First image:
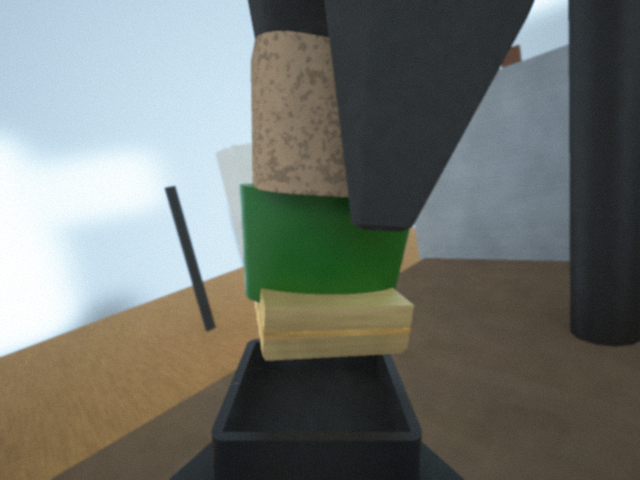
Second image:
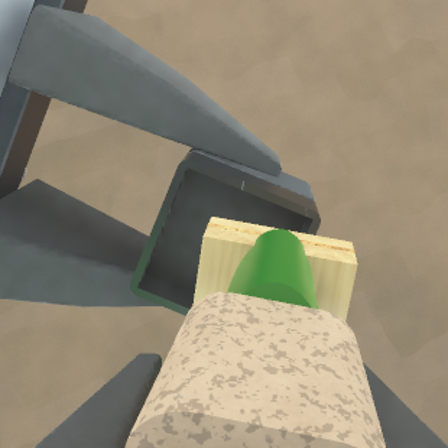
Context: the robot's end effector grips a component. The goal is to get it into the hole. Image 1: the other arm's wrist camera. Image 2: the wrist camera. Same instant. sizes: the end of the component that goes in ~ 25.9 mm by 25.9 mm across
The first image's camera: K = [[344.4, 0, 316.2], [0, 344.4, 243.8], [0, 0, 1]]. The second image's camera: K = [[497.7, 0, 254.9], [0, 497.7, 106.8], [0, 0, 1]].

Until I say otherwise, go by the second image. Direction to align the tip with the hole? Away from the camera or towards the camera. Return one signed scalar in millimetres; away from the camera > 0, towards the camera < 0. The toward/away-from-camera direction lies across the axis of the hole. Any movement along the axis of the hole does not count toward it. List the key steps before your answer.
The second image: tip at (270, 289), hole at (224, 253)
The first image: tip at (319, 324), hole at (316, 377)
Let g be the gap along the axis, d the offset away from the second image's camera, and s the offset to the right in the second image
s ≈ 9.6 mm
In the second image it looks 4.6 mm out along the axis: 0.39 g + 0.91 d - 0.11 s = 4.6
In the first image it looks 10.3 mm out along the axis: 0.84 g + 0.16 d + 0.51 s = 10.3
Solving: g = 5.7 mm, d = 3.8 mm
So: -3.8
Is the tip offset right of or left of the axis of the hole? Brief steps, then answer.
Tip at (270, 289), hole at (224, 253)
Gap along the axis ≈ 5.7 mm
Pushed straight in, it lands at (270, 276)
Its miss has a component of 47.8 px right
Scale that way ≈ 4.99 px/mm
Offset = 47.8 / 4.99 = 9.6 mm
So: Right
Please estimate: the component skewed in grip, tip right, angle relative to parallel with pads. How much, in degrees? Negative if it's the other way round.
4
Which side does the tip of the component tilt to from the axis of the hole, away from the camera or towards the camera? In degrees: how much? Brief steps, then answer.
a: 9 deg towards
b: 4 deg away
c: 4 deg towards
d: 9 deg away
If it were straight, the component would be seen about 26° from end-on
It's seen about 30° from end-on
Its tail end leans 30 - 26 = 4° away from the camera, so its tip points towards the camera
So: c
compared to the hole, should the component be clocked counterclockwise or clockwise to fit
clockwise
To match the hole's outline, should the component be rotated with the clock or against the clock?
with
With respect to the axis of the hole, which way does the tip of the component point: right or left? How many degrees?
Right, 3 deg
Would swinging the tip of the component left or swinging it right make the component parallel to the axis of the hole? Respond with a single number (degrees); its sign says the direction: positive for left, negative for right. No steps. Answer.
3
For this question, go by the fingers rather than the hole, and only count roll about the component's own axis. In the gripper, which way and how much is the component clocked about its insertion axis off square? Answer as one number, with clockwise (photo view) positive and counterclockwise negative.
7°
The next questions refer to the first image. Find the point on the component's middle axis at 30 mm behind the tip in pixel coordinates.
(333, 177)
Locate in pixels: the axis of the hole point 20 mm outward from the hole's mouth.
(316, 271)
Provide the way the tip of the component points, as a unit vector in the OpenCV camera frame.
[-0.08, 0.97, 0.23]
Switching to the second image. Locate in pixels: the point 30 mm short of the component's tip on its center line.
(257, 412)
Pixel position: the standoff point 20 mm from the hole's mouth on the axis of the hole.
(213, 304)
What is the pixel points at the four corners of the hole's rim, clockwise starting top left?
(186, 167), (313, 219), (260, 337), (137, 287)
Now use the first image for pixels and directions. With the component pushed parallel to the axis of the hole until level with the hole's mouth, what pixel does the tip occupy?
(319, 349)
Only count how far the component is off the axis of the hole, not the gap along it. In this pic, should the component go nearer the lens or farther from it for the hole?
Nearer
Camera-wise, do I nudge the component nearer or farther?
nearer
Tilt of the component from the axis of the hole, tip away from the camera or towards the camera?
Away
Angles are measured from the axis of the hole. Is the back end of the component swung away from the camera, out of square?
No
